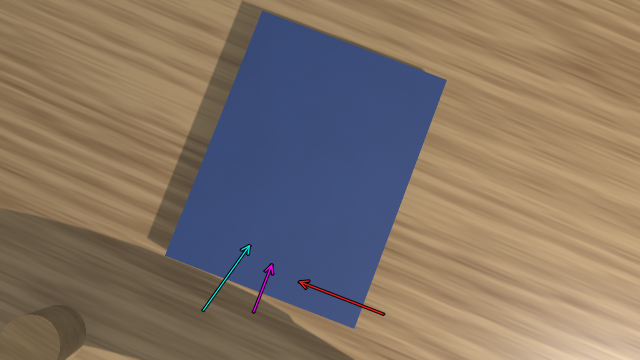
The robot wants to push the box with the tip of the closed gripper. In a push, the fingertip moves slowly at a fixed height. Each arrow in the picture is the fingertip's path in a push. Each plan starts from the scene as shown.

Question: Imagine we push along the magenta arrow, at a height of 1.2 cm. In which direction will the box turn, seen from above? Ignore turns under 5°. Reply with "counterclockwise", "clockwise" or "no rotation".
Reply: no rotation

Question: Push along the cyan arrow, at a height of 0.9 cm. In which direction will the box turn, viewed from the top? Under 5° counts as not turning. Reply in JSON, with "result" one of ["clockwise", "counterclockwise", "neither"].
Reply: {"result": "neither"}
